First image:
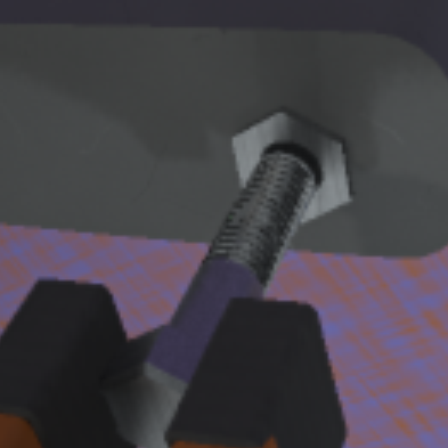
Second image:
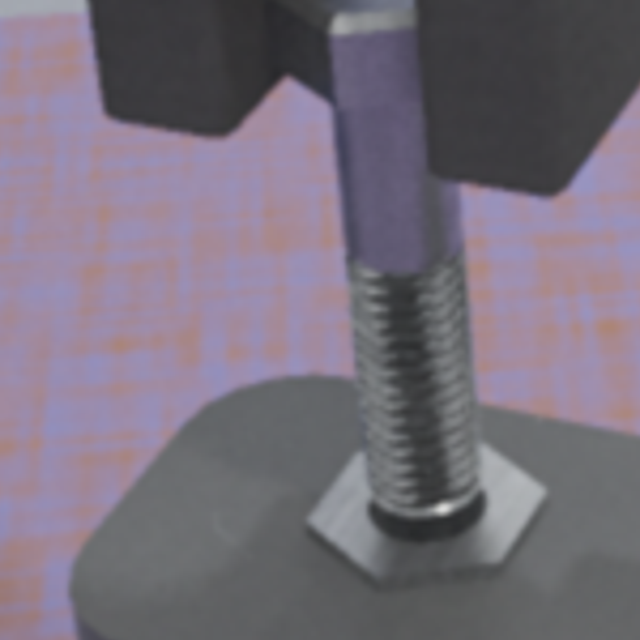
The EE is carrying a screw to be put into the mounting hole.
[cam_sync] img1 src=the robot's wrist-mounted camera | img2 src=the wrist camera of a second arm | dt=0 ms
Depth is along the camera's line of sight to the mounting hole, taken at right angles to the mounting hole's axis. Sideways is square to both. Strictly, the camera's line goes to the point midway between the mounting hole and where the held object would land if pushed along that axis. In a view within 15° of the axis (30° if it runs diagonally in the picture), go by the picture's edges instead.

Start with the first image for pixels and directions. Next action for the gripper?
It's lined up and straight, so slide it straight in.
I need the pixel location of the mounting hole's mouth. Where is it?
(290, 169)
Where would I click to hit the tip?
(285, 178)
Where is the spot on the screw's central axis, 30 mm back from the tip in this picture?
(197, 351)
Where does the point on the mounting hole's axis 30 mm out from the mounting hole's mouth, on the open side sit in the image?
(203, 339)
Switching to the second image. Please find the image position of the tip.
(425, 483)
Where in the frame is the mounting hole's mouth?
(427, 505)
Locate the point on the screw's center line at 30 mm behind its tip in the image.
(392, 106)
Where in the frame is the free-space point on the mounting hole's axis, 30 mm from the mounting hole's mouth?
(395, 132)
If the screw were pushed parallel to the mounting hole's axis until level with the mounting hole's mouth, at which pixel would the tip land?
(427, 505)
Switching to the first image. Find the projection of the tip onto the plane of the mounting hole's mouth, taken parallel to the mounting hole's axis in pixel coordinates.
(290, 169)
